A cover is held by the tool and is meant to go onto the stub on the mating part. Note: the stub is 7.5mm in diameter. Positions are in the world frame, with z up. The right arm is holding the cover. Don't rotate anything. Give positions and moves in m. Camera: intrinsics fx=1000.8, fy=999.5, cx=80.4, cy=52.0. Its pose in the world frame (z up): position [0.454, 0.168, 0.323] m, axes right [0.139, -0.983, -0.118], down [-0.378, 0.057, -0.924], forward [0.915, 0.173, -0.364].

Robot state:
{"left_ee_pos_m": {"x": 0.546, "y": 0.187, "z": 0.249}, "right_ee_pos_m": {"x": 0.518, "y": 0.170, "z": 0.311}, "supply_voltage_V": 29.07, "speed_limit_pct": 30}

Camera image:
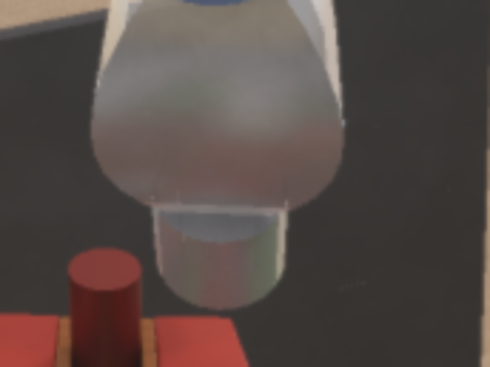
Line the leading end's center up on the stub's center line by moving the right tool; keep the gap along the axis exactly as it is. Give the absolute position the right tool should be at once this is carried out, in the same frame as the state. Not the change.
{"x": 0.520, "y": 0.182, "z": 0.312}
